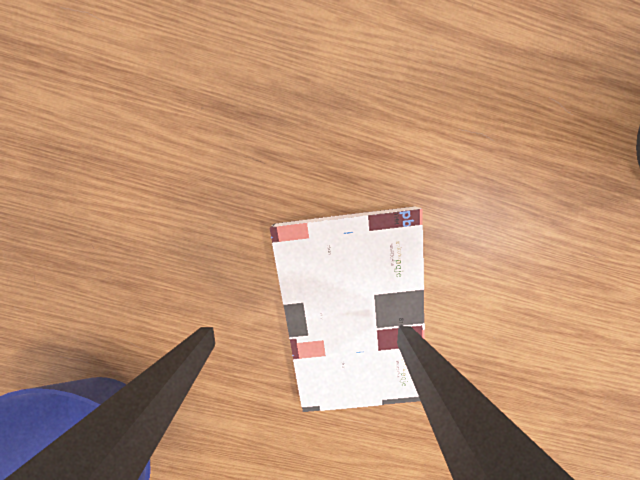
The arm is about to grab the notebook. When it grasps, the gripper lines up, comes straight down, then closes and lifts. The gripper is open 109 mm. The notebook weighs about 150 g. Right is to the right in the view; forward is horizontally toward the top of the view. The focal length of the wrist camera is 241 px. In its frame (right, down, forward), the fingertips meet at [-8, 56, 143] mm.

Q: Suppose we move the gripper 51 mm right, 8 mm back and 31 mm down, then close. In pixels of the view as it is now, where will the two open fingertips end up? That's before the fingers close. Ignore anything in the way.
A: [303, 317] and [453, 316]

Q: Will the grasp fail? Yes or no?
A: Yes
